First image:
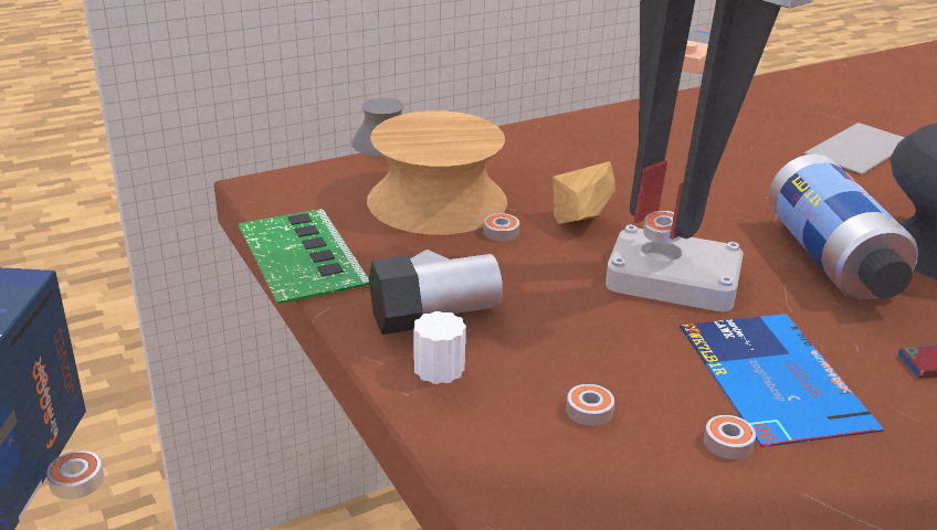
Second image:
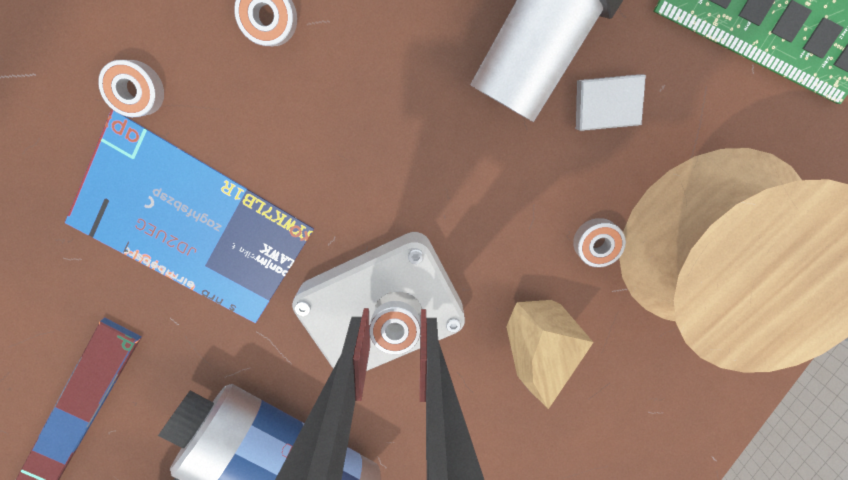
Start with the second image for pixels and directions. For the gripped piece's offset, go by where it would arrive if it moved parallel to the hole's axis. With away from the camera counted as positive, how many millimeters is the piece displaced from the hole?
-2.0 mm
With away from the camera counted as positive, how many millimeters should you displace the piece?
2.0 mm
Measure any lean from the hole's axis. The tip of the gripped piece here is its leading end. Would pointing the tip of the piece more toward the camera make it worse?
No
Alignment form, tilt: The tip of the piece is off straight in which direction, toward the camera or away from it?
The tip is off straight by 7° away from the camera.
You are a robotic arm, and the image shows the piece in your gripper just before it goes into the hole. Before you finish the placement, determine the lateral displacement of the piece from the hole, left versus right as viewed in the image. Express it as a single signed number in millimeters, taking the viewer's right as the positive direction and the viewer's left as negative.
-0.8 mm
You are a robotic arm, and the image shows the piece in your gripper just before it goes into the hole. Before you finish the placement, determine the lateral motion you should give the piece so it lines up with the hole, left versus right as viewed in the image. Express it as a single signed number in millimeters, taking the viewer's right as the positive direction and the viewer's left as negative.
+0.8 mm
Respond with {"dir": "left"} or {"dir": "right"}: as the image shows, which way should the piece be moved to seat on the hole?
{"dir": "right"}
